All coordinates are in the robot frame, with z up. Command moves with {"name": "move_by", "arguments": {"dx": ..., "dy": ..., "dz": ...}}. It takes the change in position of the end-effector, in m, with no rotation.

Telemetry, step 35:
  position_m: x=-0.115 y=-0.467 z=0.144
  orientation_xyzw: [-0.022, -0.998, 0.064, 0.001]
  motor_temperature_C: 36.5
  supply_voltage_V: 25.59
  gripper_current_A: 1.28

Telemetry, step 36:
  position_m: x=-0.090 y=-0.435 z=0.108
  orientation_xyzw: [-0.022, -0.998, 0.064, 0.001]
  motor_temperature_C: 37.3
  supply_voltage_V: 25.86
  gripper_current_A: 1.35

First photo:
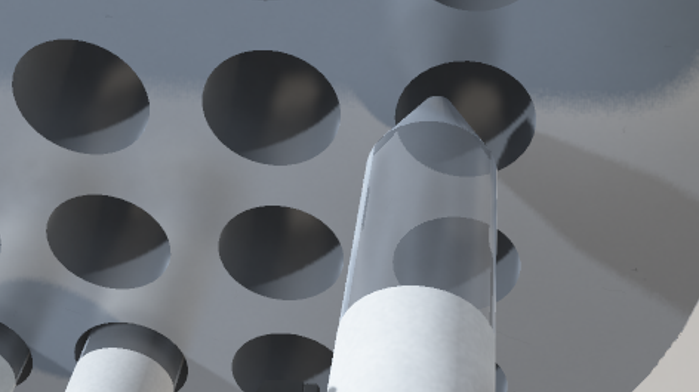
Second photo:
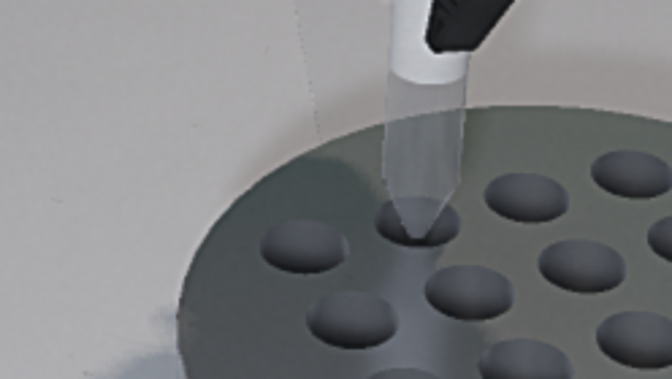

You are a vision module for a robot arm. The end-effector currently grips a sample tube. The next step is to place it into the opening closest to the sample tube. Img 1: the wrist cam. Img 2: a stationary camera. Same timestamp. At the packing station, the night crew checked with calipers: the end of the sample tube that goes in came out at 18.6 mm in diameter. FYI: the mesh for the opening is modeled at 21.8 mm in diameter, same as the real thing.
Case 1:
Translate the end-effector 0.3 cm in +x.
{"name": "move_by", "arguments": {"dx": 0.003, "dy": 0.000, "dz": 0.000}}
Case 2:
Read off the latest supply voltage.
25.86 V
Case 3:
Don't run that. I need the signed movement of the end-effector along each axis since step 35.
x=0.025 y=0.032 z=-0.036
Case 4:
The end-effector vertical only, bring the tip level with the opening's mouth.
{"name": "move_by", "arguments": {"dx": 0.000, "dy": 0.000, "dz": 0.000}}
